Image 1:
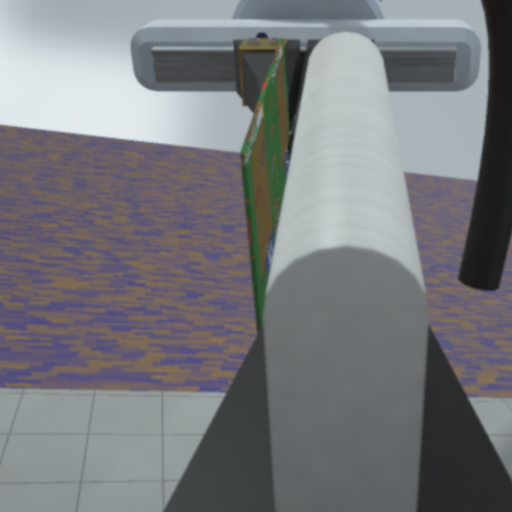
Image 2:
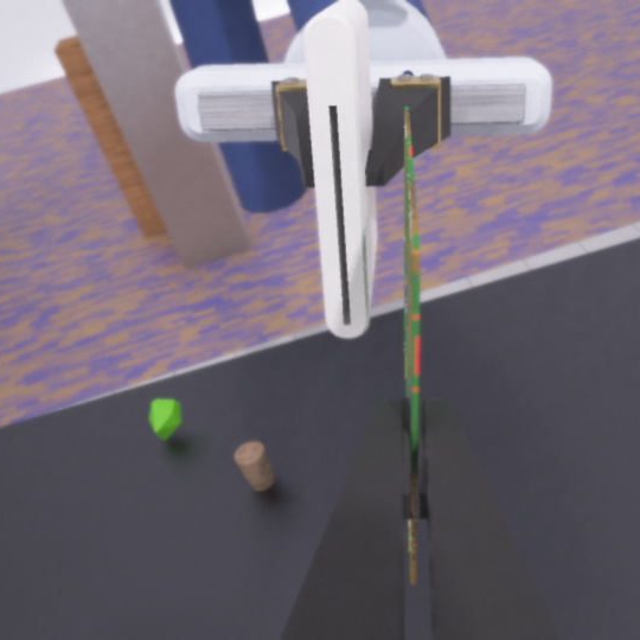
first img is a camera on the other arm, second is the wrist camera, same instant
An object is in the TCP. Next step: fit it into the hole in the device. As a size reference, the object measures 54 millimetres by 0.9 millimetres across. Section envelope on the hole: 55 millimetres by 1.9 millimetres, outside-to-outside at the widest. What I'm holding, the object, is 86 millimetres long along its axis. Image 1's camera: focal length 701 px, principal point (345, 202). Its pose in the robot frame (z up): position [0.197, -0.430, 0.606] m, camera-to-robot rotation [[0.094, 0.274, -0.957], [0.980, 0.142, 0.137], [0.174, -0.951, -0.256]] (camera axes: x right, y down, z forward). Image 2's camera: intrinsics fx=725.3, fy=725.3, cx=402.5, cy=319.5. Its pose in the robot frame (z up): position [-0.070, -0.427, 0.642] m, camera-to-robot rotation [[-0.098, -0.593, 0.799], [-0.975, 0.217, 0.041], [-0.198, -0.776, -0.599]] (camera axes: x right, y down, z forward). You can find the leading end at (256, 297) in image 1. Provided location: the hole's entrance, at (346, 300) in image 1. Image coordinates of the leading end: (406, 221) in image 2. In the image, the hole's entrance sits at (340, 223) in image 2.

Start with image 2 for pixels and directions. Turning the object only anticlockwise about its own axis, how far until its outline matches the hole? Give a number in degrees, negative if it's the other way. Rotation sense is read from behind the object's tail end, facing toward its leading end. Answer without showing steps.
1
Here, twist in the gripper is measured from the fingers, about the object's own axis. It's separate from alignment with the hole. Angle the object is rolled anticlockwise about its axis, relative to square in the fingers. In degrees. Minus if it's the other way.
-1
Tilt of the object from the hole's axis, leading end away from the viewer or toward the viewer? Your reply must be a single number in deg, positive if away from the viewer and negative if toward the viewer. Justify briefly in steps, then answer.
If it were straight, the object would be seen about 19° from end-on
It's seen about 20° from end-on
Its tail end leans 20 - 19 = 1° away from the viewer, so its leading end points toward the viewer
=> -1
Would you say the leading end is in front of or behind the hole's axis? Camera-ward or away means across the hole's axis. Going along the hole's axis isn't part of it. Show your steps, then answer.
Image 2: leading end at (406, 221), hole at (340, 223)
Image 1: leading end at (256, 297), hole at (346, 300)
Let g be the gap along the axis, d the offset away from image 2's camera, and s the offset to the right in image 2
s ≈ 15.6 mm
In image 2 it looks -4.1 mm out along the axis: 0.33 g + 0.93 d - 0.13 s = -4.1
In image 1 it looks 0.5 mm out along the axis: 0.56 g - 0.82 d - 0.12 s = 0.5
Solving: g = 0.6 mm, d = -2.5 mm
=> In front
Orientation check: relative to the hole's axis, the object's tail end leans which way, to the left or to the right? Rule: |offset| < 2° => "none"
none
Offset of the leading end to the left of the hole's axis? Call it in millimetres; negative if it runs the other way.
-15.6
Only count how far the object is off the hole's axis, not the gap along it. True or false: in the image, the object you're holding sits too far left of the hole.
False
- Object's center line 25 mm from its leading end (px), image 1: (268, 231)
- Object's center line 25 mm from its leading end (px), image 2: (407, 262)
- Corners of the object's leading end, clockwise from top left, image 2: (404, 112), (408, 112), (407, 316), (404, 316)
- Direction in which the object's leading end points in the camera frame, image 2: [-0.01, -0.46, 0.89]
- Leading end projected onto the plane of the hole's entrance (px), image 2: (406, 220)
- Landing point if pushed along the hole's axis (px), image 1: (255, 299)
